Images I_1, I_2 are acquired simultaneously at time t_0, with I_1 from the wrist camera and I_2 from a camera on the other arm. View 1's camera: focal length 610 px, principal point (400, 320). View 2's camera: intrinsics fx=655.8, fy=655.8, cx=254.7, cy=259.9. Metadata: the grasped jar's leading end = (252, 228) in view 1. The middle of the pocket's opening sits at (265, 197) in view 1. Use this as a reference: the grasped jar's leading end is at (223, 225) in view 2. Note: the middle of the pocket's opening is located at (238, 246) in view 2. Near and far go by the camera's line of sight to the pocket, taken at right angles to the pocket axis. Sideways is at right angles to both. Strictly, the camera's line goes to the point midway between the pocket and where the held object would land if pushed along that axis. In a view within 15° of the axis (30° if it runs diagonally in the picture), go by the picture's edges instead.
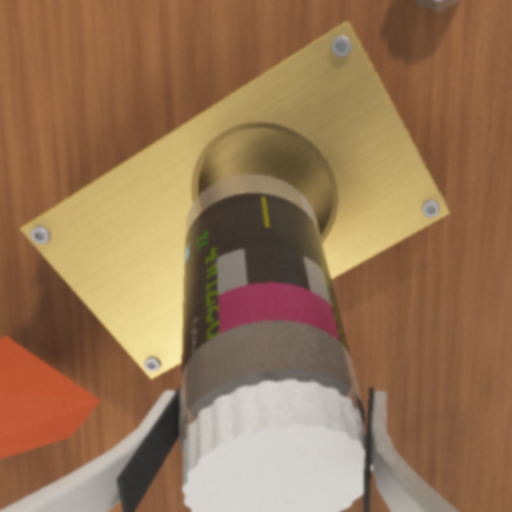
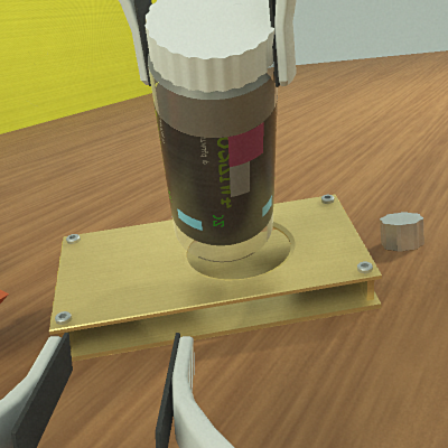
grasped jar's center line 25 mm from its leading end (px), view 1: (257, 274)
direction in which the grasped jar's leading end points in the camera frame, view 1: [-0.24, -0.66, 0.72]
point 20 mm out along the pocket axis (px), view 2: (233, 208)
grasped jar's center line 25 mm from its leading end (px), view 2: (221, 185)
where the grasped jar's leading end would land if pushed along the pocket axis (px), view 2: (227, 254)
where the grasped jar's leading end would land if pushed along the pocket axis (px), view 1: (259, 216)
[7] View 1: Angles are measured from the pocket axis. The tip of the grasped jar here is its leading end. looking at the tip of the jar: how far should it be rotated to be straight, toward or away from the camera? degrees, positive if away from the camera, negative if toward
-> +8°
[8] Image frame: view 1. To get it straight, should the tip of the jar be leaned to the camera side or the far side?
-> Lean it 8° to the far side.
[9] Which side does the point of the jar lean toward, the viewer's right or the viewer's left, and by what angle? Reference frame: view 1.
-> The viewer's left, 19°
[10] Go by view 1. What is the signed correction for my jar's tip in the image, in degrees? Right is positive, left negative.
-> 19°
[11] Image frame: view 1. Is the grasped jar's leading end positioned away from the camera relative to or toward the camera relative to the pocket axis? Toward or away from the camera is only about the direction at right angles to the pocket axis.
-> away
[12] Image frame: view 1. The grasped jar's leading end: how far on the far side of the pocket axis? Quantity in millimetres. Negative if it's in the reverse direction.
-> 7.0
